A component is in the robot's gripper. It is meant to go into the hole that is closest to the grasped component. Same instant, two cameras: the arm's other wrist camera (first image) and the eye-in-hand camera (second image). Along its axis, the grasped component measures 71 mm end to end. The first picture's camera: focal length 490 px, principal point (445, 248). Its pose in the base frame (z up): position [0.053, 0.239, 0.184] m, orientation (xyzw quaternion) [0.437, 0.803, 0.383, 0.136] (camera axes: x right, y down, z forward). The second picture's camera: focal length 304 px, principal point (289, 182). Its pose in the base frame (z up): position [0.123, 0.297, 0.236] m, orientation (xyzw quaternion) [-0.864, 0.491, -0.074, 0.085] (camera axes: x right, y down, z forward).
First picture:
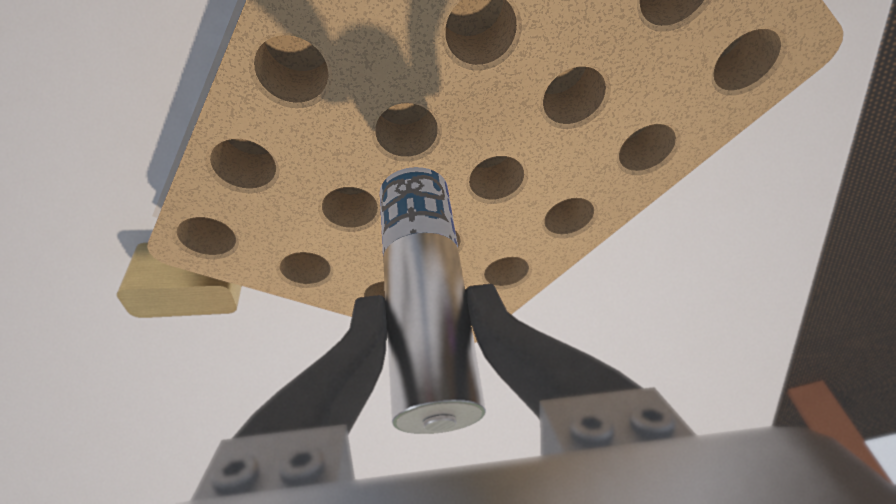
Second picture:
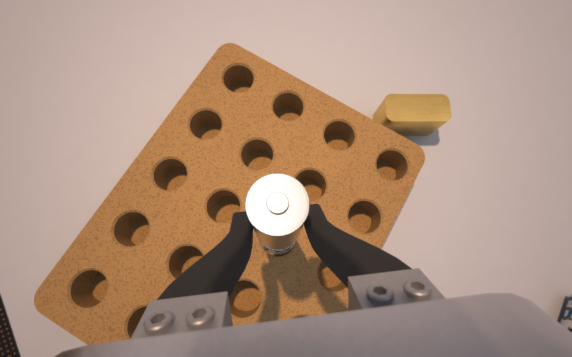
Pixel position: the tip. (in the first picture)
(414, 191)

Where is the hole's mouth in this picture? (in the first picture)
(406, 133)

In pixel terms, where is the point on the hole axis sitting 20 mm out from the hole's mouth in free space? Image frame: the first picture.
(411, 169)

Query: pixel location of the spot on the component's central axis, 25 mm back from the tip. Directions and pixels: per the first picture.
(421, 256)

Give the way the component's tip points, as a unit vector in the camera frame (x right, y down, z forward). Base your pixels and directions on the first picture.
[-0.12, -0.79, 0.60]

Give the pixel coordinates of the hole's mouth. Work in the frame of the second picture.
(278, 239)

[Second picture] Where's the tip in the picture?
(277, 234)

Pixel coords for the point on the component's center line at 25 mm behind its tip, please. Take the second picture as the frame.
(277, 226)

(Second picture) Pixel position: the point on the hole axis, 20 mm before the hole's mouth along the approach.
(278, 238)

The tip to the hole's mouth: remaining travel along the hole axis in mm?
28 mm

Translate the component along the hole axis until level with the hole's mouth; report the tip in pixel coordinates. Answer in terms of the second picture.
(277, 236)

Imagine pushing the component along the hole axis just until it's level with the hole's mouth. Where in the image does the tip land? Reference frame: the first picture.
(407, 137)

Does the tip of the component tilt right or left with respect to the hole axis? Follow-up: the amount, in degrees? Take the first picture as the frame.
0°

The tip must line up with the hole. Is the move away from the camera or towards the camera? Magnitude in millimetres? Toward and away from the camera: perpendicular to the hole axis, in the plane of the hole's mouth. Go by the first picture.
2 mm towards

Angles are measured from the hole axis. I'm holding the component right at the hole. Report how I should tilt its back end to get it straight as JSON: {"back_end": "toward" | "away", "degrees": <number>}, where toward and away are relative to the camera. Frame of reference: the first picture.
{"back_end": "toward", "degrees": 5}

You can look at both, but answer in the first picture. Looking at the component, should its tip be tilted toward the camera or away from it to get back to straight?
away

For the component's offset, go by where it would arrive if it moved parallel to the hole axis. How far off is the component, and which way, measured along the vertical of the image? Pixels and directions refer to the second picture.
2 mm toward the top

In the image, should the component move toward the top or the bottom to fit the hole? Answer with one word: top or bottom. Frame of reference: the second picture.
bottom
